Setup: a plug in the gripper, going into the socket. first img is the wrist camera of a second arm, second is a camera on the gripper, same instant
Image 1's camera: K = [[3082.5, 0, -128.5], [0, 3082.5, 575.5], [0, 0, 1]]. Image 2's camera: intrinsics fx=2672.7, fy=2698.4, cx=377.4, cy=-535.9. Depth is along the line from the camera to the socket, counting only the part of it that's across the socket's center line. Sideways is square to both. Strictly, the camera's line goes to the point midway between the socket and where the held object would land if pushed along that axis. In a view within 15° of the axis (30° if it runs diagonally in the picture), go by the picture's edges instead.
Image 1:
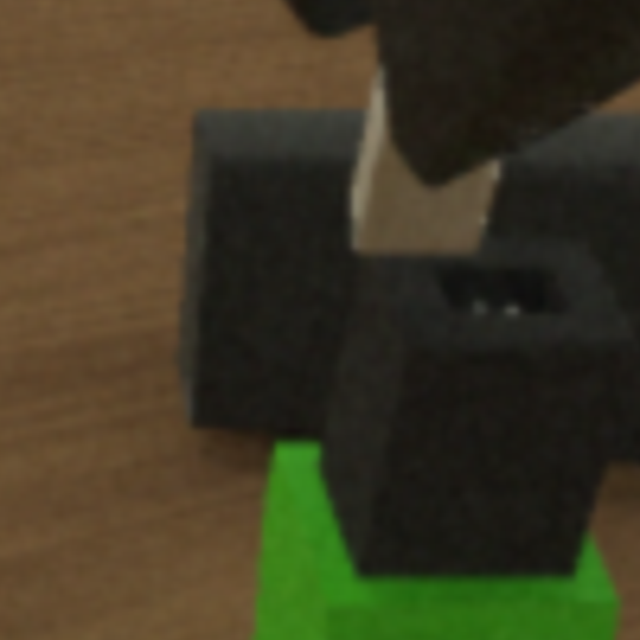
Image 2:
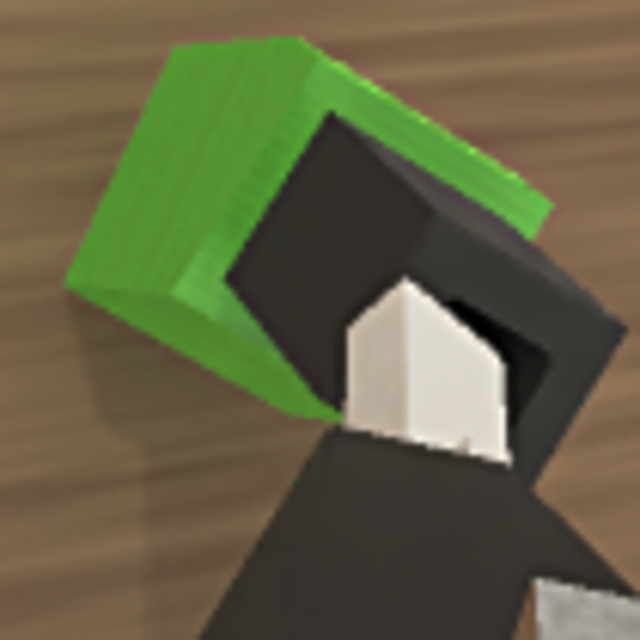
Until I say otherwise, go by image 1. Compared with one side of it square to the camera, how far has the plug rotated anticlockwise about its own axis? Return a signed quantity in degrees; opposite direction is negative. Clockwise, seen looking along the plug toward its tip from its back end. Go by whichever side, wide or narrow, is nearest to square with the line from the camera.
14
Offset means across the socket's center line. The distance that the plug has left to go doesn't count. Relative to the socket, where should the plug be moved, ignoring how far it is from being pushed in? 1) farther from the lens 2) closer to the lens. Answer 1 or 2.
1
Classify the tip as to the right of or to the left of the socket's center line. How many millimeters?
left, 5.7 mm
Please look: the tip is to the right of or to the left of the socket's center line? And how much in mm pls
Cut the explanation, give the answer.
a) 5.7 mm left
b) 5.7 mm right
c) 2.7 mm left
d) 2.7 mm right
a
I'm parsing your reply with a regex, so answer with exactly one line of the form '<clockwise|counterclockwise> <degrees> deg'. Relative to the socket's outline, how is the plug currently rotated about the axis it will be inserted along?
clockwise 7 deg
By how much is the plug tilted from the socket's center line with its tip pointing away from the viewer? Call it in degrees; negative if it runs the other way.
24
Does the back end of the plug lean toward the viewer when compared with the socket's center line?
yes
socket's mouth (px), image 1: [501, 288]
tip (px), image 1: [414, 222]
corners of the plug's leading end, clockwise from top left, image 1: [351, 189], [472, 190], [477, 256], [354, 254]
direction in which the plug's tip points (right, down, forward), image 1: [0.02, 0.45, 0.89]
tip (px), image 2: [424, 343]
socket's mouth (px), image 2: [479, 366]
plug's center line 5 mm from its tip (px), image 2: [425, 408]
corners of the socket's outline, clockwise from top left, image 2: [451, 293], [556, 357], [507, 438], [401, 376]
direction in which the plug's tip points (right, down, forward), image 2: [0.00, -0.32, 0.95]
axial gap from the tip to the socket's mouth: 4.4 mm
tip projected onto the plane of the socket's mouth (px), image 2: [393, 310]
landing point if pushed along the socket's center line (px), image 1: [400, 285]
